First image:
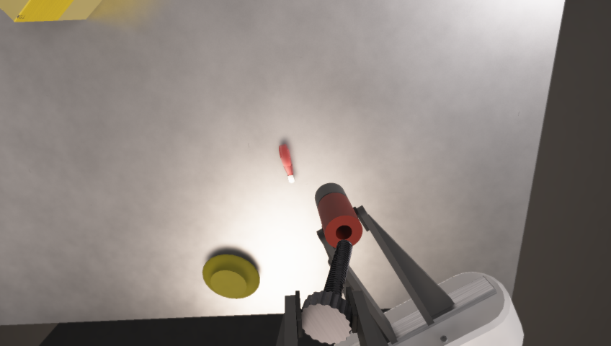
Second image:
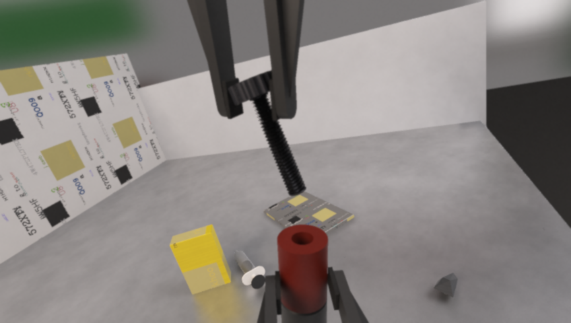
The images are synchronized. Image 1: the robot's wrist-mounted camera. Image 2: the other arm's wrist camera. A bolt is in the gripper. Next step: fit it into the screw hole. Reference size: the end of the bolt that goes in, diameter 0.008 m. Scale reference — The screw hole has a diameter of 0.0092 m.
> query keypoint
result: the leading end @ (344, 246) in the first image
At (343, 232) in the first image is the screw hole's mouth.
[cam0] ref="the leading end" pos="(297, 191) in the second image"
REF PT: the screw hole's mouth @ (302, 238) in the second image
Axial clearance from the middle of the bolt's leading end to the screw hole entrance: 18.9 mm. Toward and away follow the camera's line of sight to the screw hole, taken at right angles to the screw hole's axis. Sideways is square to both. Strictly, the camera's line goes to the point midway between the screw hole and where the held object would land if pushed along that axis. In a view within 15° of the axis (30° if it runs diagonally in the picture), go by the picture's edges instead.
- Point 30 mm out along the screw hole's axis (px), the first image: (357, 266)
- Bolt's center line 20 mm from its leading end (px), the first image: (337, 273)
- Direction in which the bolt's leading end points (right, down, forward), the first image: [0.26, -0.39, 0.88]
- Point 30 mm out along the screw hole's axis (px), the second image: (301, 171)
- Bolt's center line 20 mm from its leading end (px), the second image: (279, 147)
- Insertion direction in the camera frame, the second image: [0.04, 0.94, 0.35]
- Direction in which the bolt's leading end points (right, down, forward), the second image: [0.37, 0.90, 0.22]
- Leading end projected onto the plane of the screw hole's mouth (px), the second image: (298, 231)
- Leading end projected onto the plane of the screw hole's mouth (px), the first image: (337, 226)
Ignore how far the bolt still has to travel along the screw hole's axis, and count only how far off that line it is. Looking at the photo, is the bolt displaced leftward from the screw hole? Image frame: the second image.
Yes
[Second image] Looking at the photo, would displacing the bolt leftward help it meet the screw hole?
No
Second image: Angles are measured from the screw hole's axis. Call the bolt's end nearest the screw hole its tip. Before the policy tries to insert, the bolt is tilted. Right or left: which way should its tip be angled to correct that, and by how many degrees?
Left, 20 degrees
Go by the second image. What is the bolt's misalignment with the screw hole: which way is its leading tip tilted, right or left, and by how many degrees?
Right, 20 degrees
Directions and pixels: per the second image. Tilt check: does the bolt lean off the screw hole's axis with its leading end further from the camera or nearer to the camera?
Nearer
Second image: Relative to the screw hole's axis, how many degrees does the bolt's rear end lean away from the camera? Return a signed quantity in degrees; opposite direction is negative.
7
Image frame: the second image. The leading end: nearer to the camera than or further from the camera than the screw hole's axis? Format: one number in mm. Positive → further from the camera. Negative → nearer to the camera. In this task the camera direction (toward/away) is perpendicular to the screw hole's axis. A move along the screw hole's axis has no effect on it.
5.2
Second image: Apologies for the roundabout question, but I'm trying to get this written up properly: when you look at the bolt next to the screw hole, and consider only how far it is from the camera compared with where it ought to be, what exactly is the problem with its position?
It's too far from the camera
